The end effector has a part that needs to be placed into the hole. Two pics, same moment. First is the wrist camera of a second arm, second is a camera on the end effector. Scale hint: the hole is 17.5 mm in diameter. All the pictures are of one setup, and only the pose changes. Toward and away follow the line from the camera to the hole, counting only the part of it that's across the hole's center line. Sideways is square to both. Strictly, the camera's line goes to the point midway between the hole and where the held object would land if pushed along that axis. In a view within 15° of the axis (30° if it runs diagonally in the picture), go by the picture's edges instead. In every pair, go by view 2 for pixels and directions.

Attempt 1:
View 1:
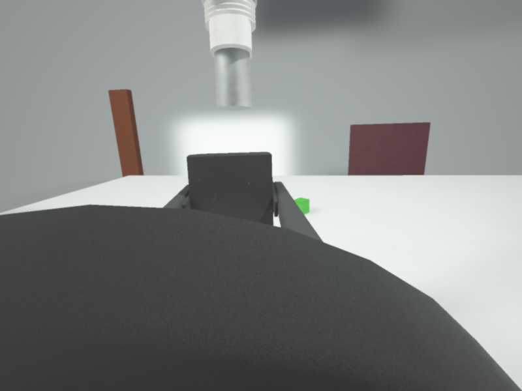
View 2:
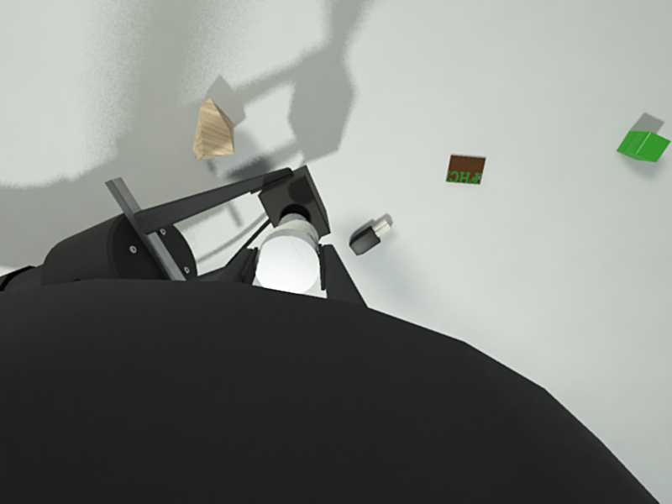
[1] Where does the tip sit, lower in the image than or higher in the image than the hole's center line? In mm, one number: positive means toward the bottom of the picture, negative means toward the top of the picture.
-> 0.0

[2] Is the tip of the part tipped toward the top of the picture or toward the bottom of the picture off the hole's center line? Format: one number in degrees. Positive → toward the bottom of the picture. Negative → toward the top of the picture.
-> 0.0
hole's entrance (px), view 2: x=295, y=219
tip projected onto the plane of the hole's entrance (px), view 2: x=295, y=219

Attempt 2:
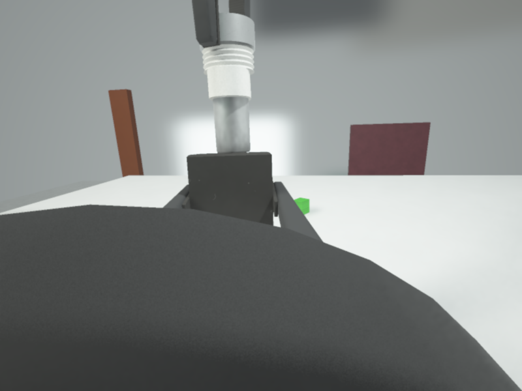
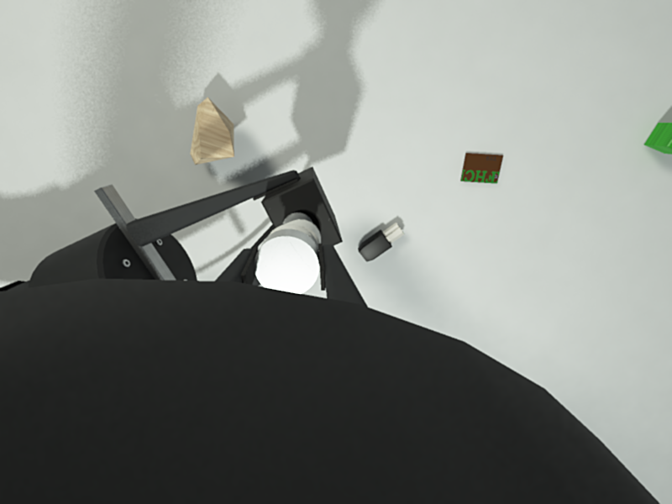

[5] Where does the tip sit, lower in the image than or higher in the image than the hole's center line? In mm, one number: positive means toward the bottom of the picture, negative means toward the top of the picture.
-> 0.0

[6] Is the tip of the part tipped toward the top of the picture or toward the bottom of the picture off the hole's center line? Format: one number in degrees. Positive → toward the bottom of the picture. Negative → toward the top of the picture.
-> -0.8
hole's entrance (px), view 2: x=303, y=227
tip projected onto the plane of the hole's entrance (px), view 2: x=298, y=227

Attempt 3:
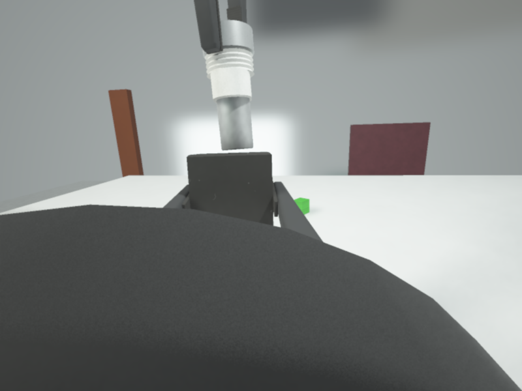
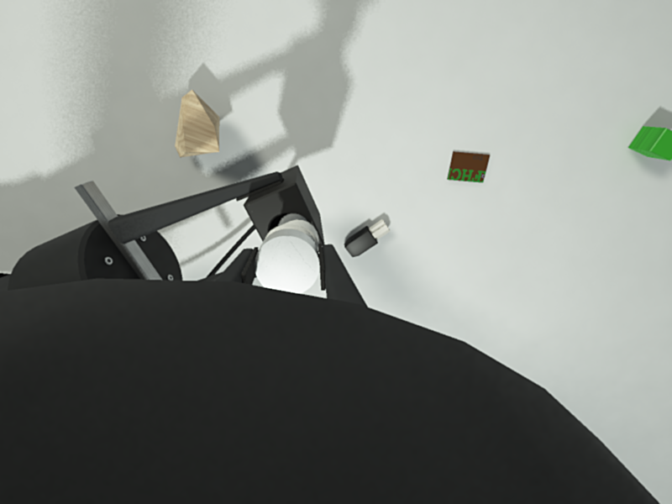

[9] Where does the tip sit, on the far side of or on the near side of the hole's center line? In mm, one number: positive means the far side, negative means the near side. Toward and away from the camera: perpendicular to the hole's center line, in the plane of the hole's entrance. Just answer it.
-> -2.2

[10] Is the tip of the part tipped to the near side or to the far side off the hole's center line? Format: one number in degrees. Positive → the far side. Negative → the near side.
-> 2.6
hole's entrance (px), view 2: x=285, y=230
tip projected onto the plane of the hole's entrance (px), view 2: x=294, y=227

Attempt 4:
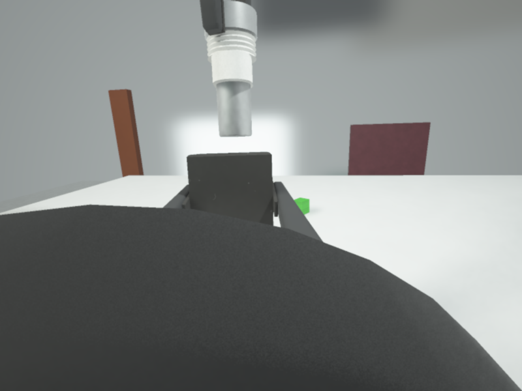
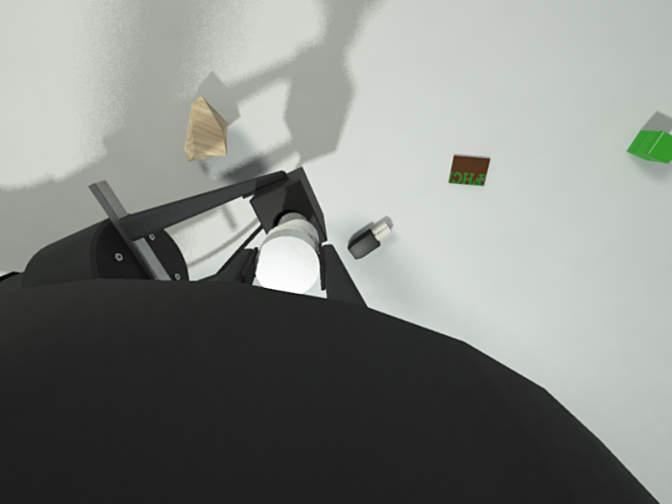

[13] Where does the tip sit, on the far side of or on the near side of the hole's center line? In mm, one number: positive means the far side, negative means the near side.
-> -1.8

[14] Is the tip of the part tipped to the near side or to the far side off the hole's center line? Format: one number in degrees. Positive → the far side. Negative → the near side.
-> 0.0
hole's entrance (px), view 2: x=289, y=226
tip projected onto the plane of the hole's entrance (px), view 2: x=294, y=223

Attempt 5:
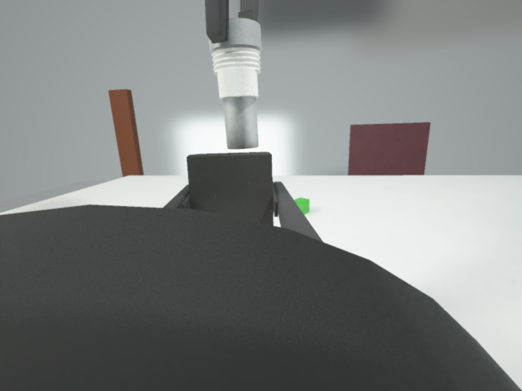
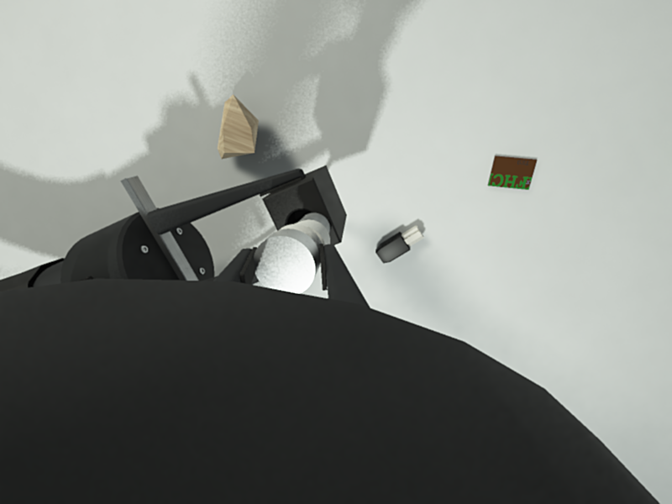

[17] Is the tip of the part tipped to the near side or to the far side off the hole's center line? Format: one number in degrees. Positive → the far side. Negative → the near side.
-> -2.5
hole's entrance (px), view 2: x=302, y=225
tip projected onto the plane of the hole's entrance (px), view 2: x=315, y=226
